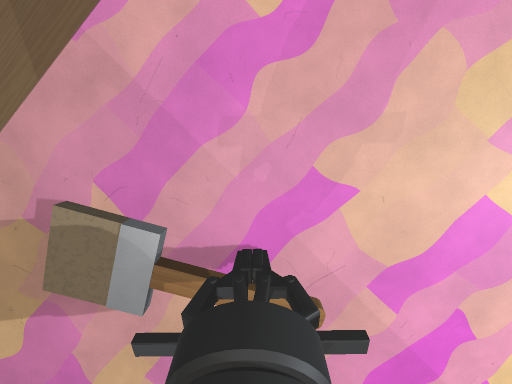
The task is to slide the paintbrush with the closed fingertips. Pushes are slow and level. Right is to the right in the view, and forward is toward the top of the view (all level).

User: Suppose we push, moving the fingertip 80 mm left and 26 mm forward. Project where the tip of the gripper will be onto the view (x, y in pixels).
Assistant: (134, 219)

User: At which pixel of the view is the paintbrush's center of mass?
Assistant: (154, 271)

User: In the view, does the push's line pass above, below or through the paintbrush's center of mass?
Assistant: Above it

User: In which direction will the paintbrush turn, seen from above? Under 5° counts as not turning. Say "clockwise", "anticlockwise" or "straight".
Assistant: anticlockwise

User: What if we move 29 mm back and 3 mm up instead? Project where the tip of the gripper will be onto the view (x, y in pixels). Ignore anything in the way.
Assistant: (252, 294)
